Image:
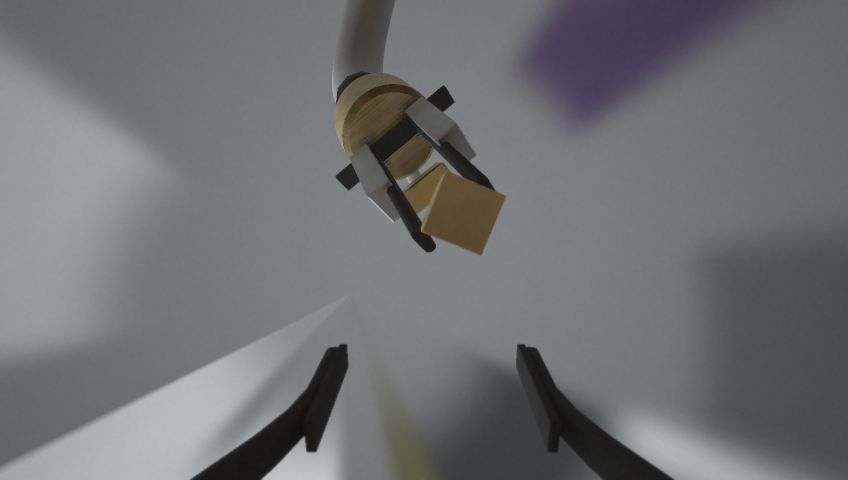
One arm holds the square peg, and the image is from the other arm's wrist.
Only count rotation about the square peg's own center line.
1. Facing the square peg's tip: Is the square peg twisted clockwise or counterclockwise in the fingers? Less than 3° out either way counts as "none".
Counterclockwise
